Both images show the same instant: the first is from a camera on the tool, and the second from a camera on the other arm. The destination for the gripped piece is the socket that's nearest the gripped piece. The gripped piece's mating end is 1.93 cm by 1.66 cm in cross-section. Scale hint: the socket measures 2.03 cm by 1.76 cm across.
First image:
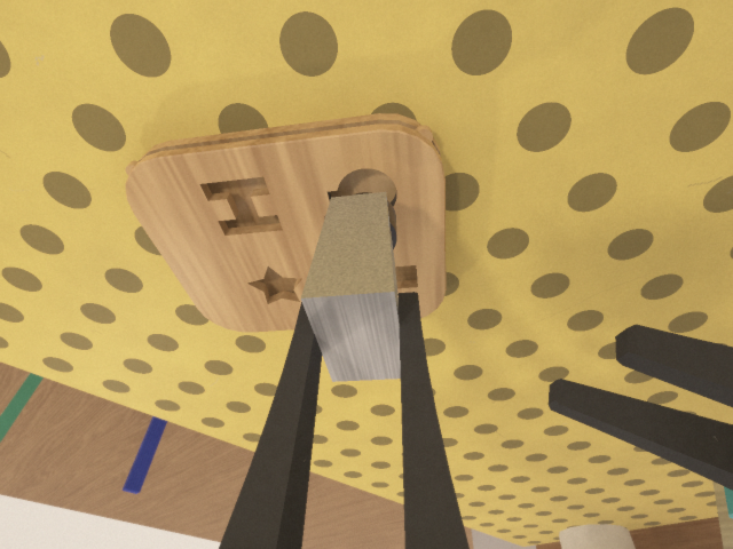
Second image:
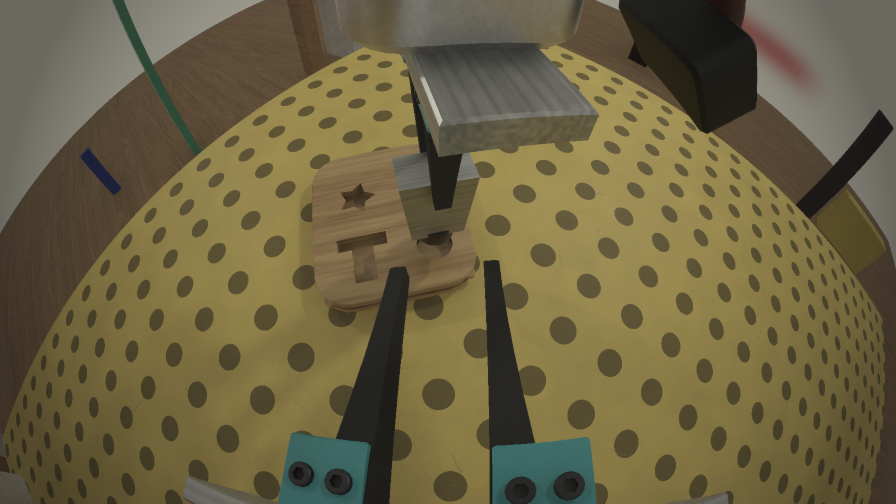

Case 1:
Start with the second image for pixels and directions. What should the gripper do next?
It's lined up and straight, so guide it straight in.
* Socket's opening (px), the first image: [367, 195]
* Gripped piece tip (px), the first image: [365, 216]
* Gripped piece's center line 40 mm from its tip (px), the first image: [359, 334]
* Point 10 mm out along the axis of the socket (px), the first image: [366, 215]
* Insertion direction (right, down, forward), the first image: [0.03, -0.71, 0.70]
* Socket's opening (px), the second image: [434, 243]
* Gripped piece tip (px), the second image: [434, 231]
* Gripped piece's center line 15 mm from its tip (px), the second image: [434, 211]
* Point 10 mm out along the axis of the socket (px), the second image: [434, 232]
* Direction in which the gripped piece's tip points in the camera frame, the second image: [-0.03, 0.49, 0.87]
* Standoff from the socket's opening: 10.9 mm
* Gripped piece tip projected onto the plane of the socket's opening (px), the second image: [434, 243]
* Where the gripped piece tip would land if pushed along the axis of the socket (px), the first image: [367, 194]
